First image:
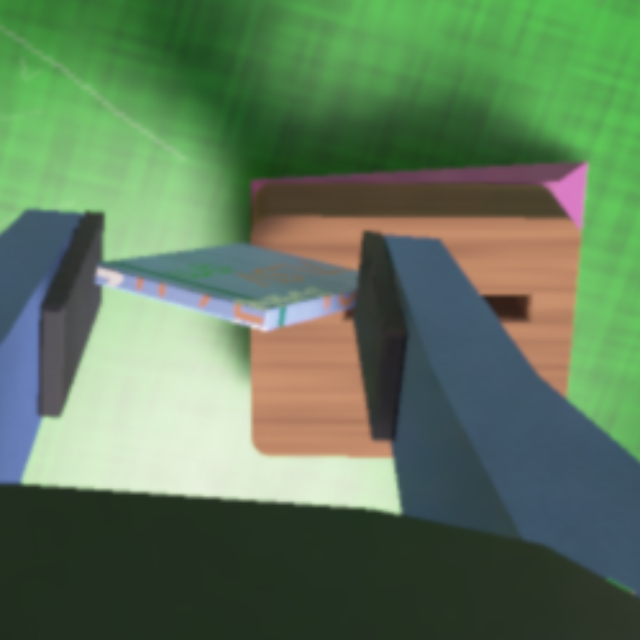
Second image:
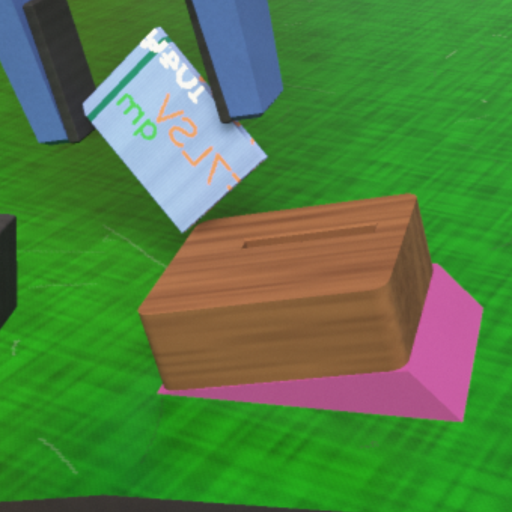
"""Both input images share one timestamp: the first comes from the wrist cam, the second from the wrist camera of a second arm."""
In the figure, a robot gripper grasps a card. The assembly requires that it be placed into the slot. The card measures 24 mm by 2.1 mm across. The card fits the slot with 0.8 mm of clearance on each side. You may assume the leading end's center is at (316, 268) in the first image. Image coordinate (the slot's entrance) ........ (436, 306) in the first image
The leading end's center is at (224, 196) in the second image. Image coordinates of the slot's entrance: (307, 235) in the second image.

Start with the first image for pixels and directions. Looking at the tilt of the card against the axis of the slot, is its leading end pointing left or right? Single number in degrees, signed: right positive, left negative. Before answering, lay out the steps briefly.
Leading end at (316, 268)
30 mm back along its center line: (184, 293)
If it were straight, that would be at (326, 371)
The difference has a component of 123.8 px left
At about 9.15 px/mm, that's 123.8 / 9.15 = 13.5 mm
Its rear end leans asin(13.5 / 30) = 27° that way, so its leading end points right
Final answer: 27

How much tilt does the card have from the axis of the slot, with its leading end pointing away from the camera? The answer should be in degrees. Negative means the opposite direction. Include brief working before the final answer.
Leading end at (316, 268)
30 mm back along its center line: (184, 293)
If it were straight, that would be at (326, 371)
The difference has a component of 85.8 px toward the camera
At about 8.48 px/mm, that's 85.8 / 8.48 = 10.1 mm
Its rear end leans asin(10.1 / 30) = 20° that way, so its leading end points away from the camera
Final answer: 20

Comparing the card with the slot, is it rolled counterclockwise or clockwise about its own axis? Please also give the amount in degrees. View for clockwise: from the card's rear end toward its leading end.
Clockwise, 4°

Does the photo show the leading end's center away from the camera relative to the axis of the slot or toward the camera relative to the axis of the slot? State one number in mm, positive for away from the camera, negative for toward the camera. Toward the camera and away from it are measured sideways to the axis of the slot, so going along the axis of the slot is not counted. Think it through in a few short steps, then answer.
The first image: leading end at (316, 268), slot at (436, 306)
The second image: leading end at (224, 196), slot at (307, 235)
Let g be the gap along the axis, d the offset away from the first image's camera, and s the offset to the right in the first image
s ≈ -14.7 mm
In the first image it looks -9.4 mm out along the axis: 0.42 g + 0.9 d + 0.1 s = -9.4
In the second image it looks 11.4 mm out along the axis: 0.92 g - 0.4 d - 0.05 s = 11.4
Solving: g = 6.5 mm, d = -11.8 mm
Final answer: -11.8
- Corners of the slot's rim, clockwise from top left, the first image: (344, 293), (529, 295), (527, 319), (344, 318)
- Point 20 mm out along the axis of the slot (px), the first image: (458, 372)
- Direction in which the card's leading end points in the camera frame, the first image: [0.53, -0.03, 0.85]
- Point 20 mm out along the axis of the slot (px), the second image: (279, 135)
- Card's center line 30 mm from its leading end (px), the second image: (125, 75)
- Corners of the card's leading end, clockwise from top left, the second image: (182, 233), (263, 159), (267, 157), (187, 230)
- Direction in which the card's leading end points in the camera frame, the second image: [0.64, 0.77, -0.03]
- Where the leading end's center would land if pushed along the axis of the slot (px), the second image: (233, 226)
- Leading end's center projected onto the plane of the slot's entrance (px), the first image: (314, 250)

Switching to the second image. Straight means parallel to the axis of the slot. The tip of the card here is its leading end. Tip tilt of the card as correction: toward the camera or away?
As correction, the tip should be tilted 26° away from the camera.

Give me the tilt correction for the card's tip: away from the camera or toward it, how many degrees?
Away from the camera, 26°
